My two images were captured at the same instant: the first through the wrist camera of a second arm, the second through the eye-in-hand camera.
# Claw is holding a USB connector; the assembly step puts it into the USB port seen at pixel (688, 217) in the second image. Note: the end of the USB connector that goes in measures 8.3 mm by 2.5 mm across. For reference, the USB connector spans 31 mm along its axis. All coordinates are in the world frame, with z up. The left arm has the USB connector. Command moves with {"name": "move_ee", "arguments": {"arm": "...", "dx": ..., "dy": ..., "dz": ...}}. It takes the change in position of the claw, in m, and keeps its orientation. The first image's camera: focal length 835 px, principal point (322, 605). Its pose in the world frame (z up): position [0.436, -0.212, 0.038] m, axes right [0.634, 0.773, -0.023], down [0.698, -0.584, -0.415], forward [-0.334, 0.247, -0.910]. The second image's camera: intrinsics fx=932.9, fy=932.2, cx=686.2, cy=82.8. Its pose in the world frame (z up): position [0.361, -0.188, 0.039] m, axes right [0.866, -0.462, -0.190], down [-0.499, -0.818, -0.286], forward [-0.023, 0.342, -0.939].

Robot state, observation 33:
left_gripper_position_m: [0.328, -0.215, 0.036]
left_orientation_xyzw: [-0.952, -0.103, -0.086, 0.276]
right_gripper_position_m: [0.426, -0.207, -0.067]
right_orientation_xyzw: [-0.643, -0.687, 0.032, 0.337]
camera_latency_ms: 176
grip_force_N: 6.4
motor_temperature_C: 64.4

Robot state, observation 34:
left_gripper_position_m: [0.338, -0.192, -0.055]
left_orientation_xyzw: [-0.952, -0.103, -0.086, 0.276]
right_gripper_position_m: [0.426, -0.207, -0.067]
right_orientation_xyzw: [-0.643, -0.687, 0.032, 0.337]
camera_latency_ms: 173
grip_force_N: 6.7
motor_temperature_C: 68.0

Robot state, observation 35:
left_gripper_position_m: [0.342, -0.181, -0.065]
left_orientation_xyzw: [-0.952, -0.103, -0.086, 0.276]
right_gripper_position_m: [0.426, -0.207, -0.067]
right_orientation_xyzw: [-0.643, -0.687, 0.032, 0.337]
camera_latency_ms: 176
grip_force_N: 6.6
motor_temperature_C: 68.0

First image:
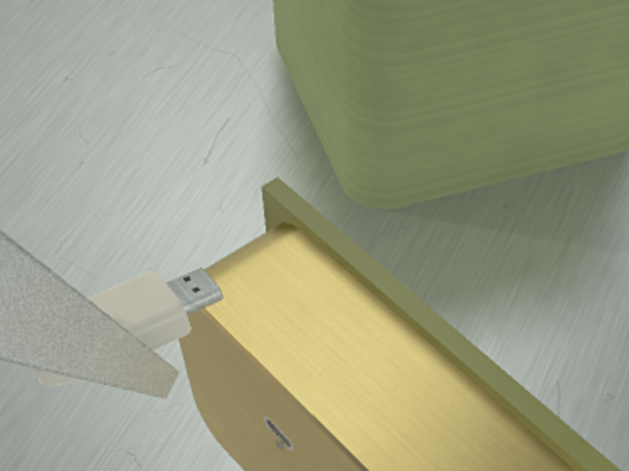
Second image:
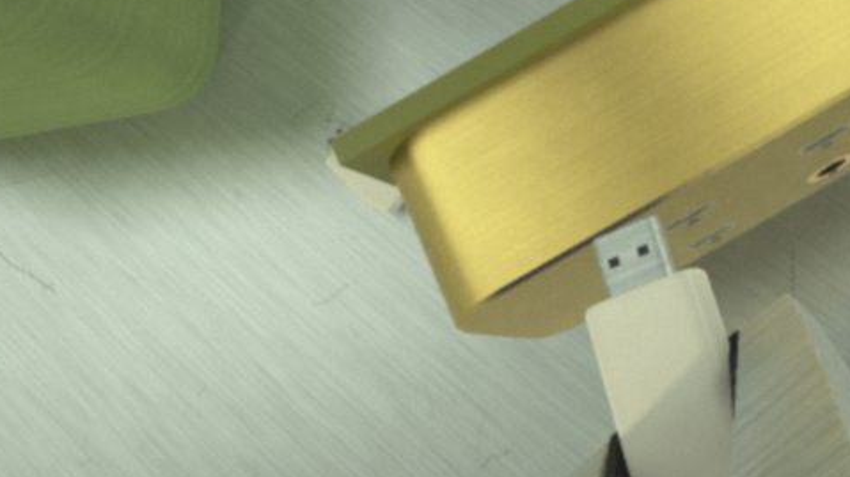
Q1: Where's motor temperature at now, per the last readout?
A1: 68.0 C

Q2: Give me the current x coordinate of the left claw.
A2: 0.342 m
